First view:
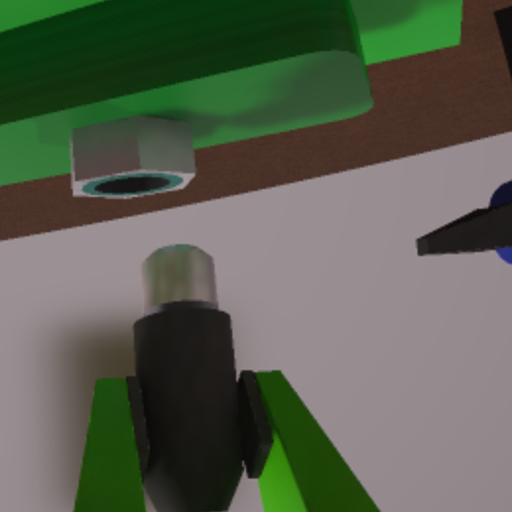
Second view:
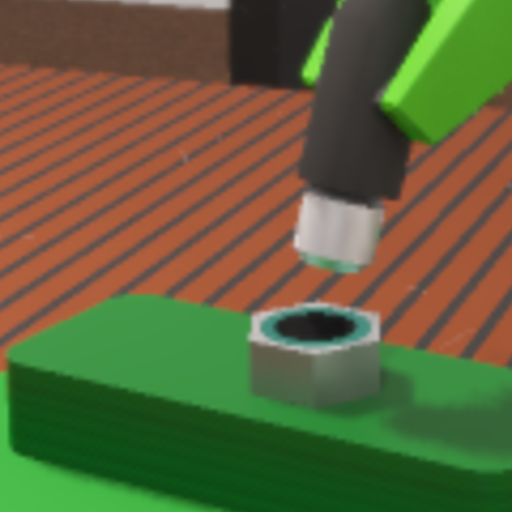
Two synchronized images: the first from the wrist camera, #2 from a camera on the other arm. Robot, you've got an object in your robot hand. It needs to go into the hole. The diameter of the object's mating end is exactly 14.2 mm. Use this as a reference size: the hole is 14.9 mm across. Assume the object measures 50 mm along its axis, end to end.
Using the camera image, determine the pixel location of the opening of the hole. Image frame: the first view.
(132, 185)
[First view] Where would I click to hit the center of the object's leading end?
(176, 254)
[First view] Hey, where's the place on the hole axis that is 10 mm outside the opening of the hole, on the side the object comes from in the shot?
(136, 236)
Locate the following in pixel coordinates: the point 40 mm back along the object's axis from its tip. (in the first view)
(191, 461)
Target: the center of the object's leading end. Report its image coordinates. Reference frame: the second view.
(330, 265)
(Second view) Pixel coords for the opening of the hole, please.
(315, 326)
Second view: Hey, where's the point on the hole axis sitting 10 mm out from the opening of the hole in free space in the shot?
(315, 273)
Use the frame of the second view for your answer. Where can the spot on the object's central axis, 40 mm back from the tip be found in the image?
(381, 40)
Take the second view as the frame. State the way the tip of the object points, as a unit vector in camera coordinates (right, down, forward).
[-0.22, 0.97, 0.05]
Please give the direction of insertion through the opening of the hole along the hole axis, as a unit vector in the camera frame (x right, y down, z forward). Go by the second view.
[-0.02, 0.97, 0.25]
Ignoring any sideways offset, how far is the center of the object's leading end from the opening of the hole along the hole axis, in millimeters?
14 mm
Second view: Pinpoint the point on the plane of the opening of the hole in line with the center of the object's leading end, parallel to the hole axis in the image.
(330, 341)
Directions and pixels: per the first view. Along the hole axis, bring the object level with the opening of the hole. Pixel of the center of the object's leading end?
(169, 184)
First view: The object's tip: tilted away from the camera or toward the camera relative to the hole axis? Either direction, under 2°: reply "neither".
Away
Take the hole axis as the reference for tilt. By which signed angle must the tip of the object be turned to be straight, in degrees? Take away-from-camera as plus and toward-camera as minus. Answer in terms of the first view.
-16°
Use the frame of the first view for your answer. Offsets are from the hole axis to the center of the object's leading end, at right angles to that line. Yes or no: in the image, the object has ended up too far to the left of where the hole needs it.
No
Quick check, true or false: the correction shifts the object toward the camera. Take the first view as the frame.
True
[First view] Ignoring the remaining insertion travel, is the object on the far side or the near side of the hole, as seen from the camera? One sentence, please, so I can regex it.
It is on the far side.
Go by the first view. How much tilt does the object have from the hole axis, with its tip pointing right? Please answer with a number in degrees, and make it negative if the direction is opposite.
0
